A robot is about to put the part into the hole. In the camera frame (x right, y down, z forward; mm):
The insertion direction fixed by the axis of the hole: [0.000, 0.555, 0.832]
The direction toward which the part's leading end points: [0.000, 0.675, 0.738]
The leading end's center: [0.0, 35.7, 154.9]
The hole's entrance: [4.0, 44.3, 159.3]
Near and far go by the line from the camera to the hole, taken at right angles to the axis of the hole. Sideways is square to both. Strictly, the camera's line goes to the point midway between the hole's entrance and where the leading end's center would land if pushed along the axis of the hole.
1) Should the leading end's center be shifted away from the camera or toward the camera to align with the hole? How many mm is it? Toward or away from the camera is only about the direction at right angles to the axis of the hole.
5 mm toward
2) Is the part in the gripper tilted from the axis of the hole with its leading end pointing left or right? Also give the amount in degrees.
0.3° right
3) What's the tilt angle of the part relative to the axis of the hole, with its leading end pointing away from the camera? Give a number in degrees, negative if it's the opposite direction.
-8.7
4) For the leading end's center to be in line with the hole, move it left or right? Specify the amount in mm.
4 mm right
